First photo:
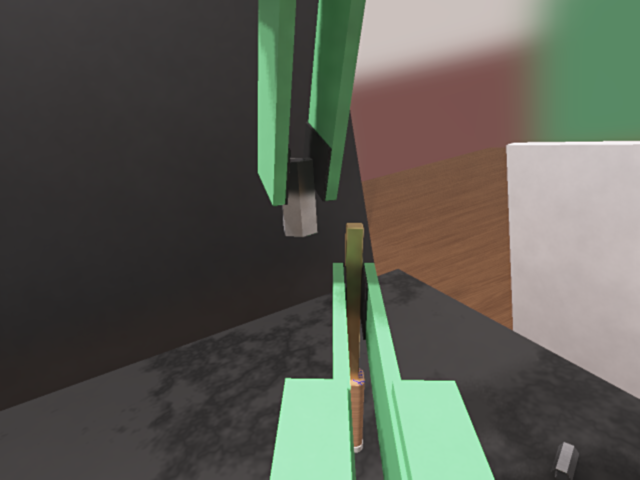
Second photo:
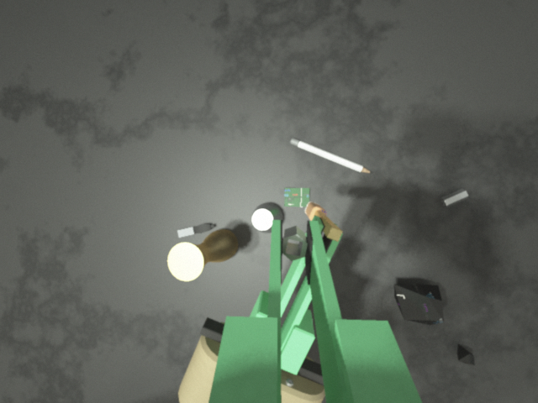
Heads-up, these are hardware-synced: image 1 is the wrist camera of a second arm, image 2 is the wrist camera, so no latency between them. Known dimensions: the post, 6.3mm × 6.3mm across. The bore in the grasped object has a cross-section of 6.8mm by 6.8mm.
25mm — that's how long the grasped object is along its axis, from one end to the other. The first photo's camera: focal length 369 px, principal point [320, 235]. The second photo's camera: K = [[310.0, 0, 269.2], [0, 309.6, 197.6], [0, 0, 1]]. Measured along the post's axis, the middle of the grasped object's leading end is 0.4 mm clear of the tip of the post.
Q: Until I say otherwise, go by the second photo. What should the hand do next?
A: Tilt the grasped object's back end 3° to the right, pivoting on its leading end. Turn it 12° clockwise, as seen from its back end. Move the grasped object 22 mm to the right and 1 mm toward the top of the picture. Then push it straight on.

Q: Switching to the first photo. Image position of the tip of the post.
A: [354, 225]

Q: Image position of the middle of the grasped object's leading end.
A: [300, 232]

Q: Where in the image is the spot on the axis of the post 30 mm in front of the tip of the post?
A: [356, 143]

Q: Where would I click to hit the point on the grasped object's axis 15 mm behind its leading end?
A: [297, 190]

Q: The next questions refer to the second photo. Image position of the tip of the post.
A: [335, 234]

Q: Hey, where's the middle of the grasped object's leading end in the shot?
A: [293, 237]

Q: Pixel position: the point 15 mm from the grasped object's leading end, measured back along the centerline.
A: [294, 242]

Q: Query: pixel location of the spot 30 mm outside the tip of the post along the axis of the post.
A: [347, 248]

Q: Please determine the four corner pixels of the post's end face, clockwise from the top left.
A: [332, 227], [341, 231], [337, 241], [328, 237]

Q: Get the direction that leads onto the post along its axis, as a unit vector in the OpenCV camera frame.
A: [0.03, -0.09, 1.00]

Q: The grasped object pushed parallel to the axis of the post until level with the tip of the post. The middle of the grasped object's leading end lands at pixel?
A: [293, 236]

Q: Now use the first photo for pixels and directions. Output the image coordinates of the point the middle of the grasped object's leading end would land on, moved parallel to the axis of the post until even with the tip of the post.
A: [300, 233]

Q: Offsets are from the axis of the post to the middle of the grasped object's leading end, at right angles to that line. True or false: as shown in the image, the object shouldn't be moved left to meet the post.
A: True

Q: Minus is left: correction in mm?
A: 20 mm
